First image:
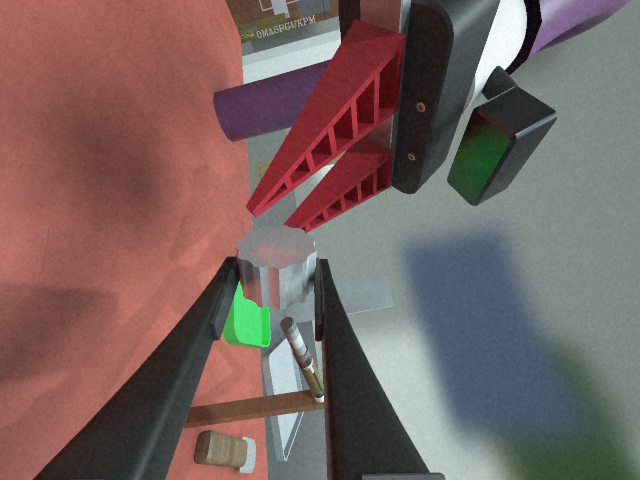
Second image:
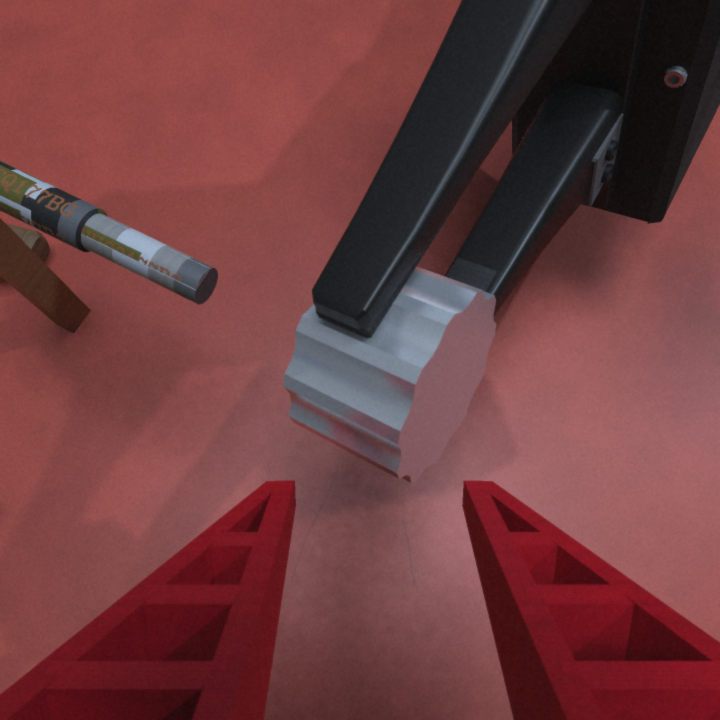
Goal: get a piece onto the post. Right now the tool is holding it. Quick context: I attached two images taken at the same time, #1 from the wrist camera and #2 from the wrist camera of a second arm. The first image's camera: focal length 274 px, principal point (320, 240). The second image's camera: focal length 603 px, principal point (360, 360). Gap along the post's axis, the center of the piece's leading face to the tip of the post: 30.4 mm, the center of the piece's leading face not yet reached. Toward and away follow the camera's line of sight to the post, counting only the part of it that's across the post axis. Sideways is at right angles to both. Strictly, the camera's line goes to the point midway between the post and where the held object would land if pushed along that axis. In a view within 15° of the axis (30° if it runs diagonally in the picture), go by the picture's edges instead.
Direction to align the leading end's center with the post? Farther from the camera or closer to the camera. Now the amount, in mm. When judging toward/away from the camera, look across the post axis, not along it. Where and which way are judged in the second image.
4.3 mm farther
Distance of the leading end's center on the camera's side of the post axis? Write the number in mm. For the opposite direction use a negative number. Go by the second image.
4.3
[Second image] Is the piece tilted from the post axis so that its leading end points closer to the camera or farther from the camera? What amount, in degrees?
16.1° farther
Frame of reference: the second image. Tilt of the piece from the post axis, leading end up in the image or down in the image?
down
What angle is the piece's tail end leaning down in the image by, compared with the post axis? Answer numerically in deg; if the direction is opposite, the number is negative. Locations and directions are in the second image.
-1.6
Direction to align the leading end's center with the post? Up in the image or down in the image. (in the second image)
down
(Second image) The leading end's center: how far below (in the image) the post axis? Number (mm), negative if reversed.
-2.0
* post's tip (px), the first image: (287, 322)
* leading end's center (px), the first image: (278, 282)
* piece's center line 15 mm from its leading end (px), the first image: (277, 256)
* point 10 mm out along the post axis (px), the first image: (281, 310)
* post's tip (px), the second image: (206, 286)
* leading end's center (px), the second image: (345, 342)
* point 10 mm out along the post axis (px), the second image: (250, 307)
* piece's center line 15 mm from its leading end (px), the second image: (416, 373)
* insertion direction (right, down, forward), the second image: [-0.89, -0.43, 0.15]
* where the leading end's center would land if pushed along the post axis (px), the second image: (202, 272)
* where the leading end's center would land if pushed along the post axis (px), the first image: (295, 322)
